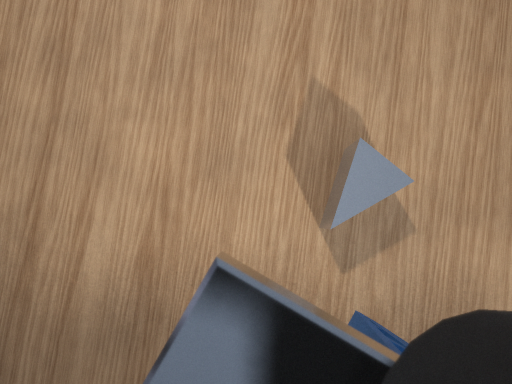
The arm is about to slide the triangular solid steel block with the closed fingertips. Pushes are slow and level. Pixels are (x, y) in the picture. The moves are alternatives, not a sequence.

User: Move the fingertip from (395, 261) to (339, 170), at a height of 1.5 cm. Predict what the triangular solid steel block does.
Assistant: It slides, and turns clockwise by about 60° (seen from above).

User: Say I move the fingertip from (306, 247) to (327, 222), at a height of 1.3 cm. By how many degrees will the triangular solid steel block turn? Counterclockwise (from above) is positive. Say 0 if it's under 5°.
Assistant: 0
